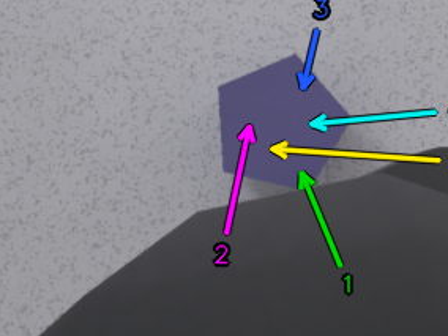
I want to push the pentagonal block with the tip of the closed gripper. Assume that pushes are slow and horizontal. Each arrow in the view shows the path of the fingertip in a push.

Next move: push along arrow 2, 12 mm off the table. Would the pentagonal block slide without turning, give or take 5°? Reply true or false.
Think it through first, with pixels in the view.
The push goes from (226, 232) to (249, 126).
In the view, it goes mostly up.
The center of mass is at (282, 126).
The push's line passes left of the center of mass.
Pushing up, left of the center of mass, turns it clockwise.
Answer: false
